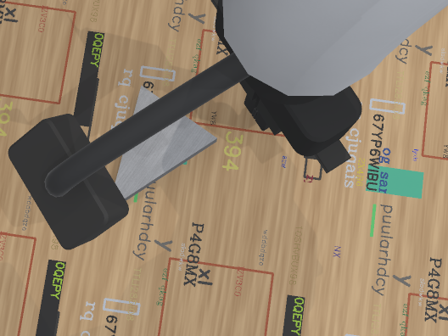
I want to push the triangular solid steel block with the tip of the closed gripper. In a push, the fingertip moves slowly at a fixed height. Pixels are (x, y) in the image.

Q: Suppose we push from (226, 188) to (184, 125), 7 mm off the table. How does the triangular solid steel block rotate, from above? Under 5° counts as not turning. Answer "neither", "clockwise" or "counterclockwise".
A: counterclockwise
